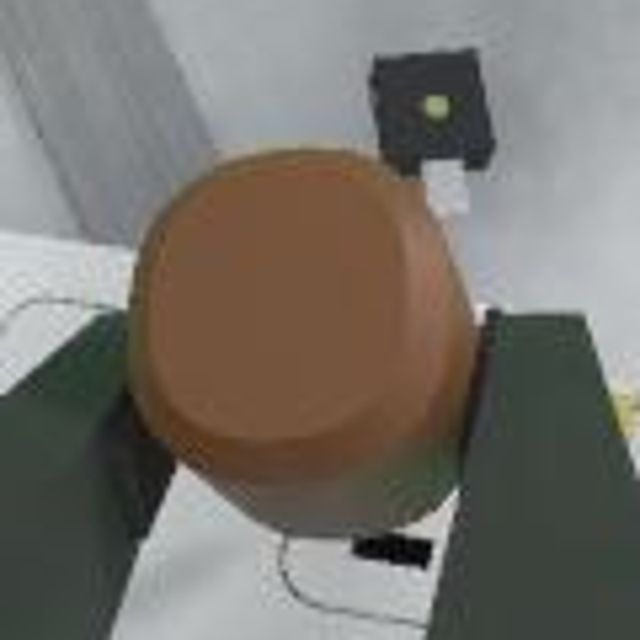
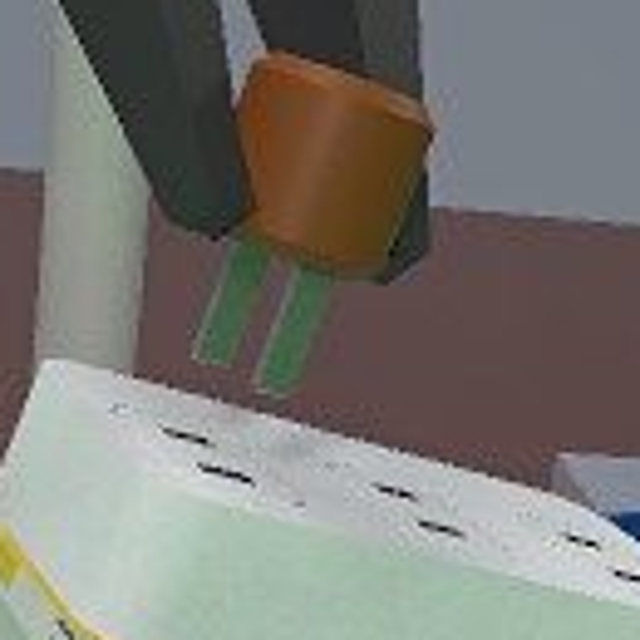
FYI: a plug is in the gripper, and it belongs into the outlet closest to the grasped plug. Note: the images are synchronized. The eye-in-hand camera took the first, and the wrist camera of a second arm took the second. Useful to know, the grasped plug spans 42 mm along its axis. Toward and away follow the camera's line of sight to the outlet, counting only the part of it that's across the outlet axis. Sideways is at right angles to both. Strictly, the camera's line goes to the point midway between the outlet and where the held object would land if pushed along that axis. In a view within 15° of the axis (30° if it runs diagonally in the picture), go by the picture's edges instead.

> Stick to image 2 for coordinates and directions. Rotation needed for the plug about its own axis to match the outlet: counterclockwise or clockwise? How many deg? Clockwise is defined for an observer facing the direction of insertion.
13° clockwise
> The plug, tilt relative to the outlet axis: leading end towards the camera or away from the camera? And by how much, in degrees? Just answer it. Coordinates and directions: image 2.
4° towards
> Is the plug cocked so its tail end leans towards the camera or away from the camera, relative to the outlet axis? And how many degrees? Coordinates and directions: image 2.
4° away
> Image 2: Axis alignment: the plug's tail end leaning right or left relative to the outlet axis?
left
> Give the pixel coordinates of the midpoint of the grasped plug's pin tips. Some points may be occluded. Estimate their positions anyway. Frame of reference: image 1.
(386, 448)
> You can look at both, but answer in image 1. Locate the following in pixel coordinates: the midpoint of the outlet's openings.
(405, 486)
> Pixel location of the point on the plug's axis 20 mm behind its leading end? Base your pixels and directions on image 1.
(341, 387)
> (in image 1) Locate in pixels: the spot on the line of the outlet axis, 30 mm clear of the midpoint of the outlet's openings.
(349, 374)
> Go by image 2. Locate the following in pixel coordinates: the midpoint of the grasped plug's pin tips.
(239, 377)
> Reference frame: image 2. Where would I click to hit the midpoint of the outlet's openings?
(206, 455)
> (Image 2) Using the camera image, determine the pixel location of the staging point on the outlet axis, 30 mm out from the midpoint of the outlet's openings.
(293, 248)
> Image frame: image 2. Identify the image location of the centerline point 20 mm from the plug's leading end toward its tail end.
(292, 235)
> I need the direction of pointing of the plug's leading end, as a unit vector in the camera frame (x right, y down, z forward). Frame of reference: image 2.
[-0.34, 0.93, 0.17]
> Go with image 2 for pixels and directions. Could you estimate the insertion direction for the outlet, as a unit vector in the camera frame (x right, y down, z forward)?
[-0.37, 0.90, 0.24]
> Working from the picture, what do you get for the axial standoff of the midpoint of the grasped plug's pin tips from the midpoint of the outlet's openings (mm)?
11
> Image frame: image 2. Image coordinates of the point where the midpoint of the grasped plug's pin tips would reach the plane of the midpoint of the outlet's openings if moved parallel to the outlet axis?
(206, 454)
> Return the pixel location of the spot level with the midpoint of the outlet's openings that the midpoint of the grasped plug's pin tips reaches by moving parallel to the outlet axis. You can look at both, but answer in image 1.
(405, 486)
